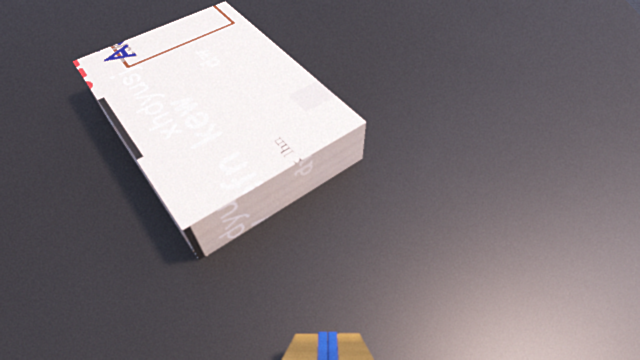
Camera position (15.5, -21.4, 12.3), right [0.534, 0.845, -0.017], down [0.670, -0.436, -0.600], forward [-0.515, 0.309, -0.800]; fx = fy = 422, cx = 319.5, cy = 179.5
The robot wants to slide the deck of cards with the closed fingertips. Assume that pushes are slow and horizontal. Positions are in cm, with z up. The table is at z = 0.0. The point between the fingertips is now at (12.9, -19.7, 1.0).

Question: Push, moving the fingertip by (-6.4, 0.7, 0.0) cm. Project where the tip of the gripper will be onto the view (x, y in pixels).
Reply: (243, 170)

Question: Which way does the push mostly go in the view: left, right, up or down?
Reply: up

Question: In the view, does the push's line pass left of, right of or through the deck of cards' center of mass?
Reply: Through it

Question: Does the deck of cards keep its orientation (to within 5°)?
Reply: Yes.

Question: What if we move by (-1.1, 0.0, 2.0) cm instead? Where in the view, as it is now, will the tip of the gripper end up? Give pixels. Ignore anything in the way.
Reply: (302, 281)

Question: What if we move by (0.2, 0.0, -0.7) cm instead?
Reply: (331, 358)

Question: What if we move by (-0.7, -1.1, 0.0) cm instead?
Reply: (275, 344)

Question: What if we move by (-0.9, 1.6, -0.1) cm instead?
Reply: (359, 286)
